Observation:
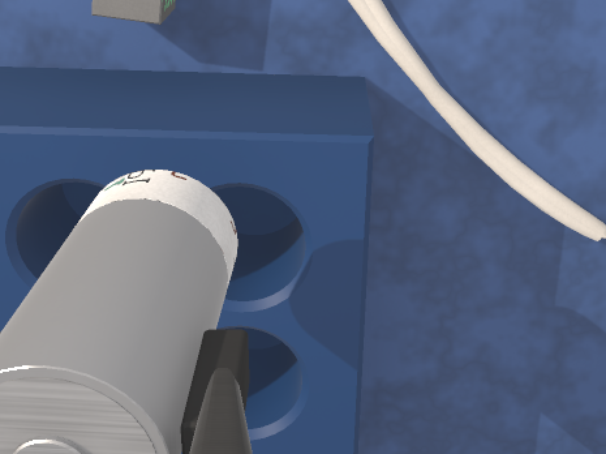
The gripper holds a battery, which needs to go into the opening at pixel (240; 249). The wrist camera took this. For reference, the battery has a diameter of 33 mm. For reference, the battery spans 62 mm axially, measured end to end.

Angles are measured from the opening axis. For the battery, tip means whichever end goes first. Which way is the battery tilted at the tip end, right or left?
Right
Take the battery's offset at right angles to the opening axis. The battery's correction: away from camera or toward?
Away from the camera.
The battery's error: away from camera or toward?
Toward the camera.
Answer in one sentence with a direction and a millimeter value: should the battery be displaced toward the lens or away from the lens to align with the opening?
It should be displaced 16 mm away from the lens.
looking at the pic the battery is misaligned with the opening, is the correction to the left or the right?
to the right
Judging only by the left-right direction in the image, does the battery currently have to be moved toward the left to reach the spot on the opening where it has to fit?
No
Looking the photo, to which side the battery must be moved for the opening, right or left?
Right
